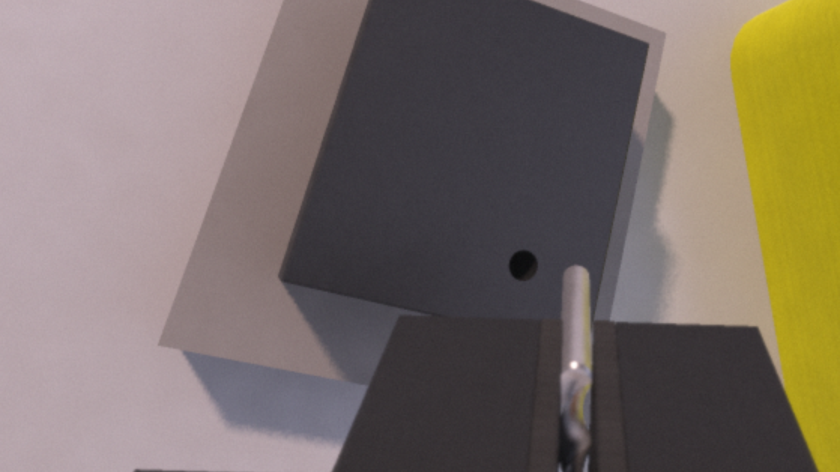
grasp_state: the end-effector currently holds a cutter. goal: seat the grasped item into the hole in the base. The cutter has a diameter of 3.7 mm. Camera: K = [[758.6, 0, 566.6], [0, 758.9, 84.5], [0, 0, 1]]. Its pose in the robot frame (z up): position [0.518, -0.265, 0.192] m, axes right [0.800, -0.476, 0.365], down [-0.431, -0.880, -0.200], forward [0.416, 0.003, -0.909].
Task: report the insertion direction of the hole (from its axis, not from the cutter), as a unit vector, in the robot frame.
[0.00, 0.00, -1.00]

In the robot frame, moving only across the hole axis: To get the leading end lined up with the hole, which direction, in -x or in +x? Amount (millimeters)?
+x, 1 mm

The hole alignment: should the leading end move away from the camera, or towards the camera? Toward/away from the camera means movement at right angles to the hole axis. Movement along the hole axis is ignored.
Away

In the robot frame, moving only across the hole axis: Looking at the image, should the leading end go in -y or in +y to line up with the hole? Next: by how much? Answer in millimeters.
0 mm

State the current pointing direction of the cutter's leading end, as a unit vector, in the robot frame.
[0.52, 0.20, -0.83]

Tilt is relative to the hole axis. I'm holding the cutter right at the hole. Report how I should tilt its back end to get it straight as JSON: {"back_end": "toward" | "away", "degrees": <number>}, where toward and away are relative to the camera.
{"back_end": "away", "degrees": 20.6}

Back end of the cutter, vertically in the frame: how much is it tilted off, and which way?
27.5°, down

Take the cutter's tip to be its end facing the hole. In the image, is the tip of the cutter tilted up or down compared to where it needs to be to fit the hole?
up

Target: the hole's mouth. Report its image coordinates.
(523, 265)

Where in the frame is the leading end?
(576, 276)

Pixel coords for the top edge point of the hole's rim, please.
(524, 249)

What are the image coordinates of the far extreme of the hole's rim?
(537, 266)

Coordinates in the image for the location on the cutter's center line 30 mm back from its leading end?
(575, 420)

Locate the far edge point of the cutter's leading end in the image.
(588, 279)

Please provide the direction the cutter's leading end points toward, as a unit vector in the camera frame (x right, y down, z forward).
[0.02, -0.24, 0.97]

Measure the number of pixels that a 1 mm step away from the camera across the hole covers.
5.6

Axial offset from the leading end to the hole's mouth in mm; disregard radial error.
26 mm

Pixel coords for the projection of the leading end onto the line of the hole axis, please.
(582, 268)

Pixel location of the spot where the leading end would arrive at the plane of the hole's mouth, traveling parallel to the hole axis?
(518, 271)

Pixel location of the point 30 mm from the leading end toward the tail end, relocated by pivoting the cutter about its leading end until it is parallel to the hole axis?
(685, 284)
